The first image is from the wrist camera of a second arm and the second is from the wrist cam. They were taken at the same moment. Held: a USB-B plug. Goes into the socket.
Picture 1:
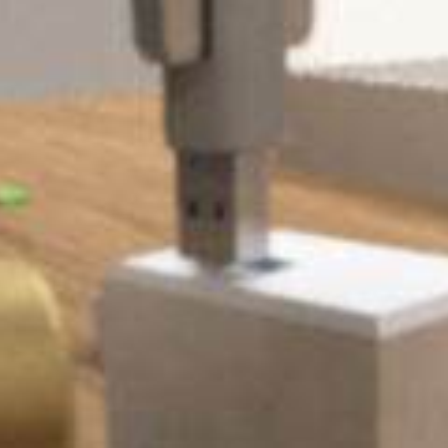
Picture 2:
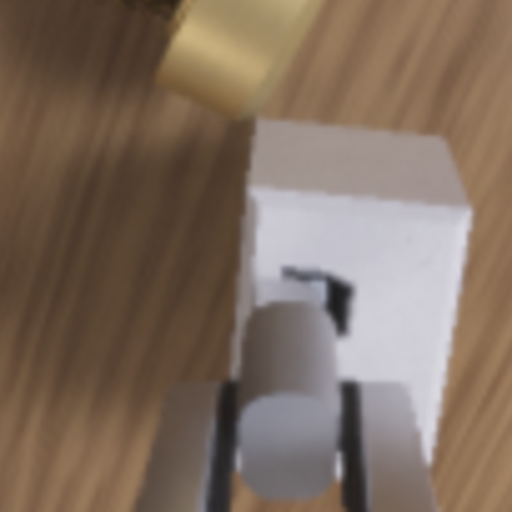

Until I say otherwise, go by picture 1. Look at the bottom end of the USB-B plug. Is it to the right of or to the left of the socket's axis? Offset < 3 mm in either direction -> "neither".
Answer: neither
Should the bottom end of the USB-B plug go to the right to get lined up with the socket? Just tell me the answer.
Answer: yes
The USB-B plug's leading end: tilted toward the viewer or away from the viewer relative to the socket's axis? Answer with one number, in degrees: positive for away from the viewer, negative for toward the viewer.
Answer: -0.7
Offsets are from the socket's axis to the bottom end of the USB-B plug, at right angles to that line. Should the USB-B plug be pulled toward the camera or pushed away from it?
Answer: pushed
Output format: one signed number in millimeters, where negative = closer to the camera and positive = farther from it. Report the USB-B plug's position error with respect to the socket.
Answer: -2
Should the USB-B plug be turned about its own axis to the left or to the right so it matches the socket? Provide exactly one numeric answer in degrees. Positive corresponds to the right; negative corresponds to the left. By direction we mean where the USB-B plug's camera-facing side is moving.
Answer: -5.7
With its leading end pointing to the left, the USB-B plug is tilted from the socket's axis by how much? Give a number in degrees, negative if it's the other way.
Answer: -0.3
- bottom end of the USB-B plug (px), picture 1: (228, 258)
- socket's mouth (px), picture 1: (248, 264)
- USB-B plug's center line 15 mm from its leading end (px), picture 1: (225, 117)
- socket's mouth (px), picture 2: (315, 307)
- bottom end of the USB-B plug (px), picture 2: (290, 309)
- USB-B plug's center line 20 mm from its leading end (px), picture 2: (289, 382)
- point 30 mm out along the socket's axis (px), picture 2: (317, 426)
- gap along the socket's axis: 1 mm
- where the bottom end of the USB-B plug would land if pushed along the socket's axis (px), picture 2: (290, 305)
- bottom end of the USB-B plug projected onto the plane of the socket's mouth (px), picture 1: (229, 270)
